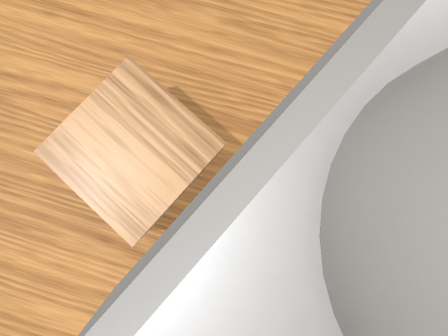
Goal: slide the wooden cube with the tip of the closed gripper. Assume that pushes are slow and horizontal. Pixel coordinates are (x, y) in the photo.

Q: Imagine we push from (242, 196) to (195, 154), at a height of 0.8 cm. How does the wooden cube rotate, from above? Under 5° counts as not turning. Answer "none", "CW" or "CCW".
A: CCW
